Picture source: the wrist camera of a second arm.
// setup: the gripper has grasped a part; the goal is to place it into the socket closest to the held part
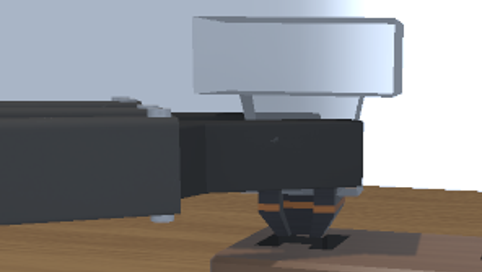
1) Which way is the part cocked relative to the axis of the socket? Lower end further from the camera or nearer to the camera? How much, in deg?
Nearer, 0.1°
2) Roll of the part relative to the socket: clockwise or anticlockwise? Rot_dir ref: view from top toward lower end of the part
Anticlockwise
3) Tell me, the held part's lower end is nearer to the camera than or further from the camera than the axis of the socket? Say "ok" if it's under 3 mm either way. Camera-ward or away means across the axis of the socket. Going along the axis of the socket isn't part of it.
ok
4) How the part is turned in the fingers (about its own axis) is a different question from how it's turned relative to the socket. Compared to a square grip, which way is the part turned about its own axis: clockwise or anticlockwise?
Clockwise
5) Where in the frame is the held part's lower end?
(302, 232)
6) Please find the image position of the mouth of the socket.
(303, 240)
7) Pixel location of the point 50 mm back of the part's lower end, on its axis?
(303, 24)
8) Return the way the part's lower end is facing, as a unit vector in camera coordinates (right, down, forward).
[-0.01, 0.98, 0.20]
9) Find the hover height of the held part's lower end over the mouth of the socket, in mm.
1.9 mm
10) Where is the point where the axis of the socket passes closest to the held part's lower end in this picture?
(303, 232)
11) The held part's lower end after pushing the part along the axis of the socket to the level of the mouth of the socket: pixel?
(302, 240)
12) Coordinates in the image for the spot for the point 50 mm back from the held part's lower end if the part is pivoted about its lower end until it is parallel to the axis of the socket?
(304, 24)
